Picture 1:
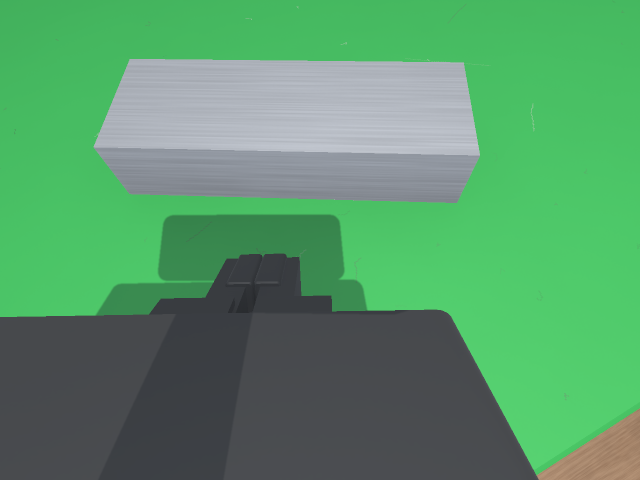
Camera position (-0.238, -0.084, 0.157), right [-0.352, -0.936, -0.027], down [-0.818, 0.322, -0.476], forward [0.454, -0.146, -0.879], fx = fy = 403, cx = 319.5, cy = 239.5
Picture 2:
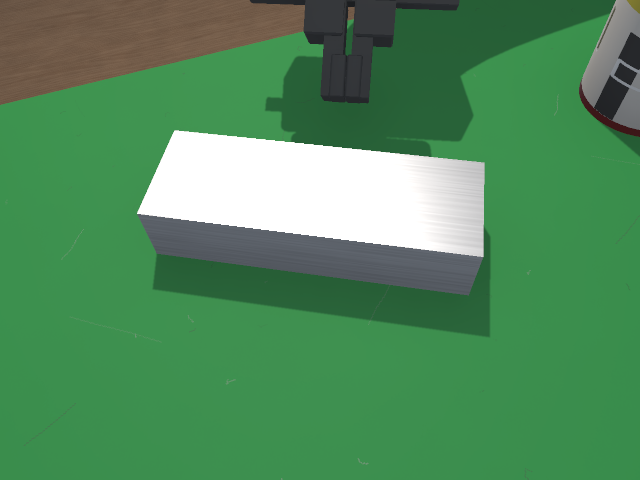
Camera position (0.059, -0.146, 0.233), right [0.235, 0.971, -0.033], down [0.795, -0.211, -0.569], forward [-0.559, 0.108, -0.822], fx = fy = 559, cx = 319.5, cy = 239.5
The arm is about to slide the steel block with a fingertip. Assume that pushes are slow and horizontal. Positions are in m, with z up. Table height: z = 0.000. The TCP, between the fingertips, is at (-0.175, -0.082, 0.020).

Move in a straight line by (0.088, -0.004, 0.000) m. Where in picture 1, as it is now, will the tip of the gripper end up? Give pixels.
(218, 115)

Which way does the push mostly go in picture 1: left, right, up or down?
up

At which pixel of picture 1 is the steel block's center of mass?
(291, 130)

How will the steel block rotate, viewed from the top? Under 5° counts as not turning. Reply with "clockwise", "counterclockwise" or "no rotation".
clockwise

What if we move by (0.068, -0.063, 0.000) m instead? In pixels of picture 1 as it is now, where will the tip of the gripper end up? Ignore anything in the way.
(351, 109)

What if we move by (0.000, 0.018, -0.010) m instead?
(224, 306)
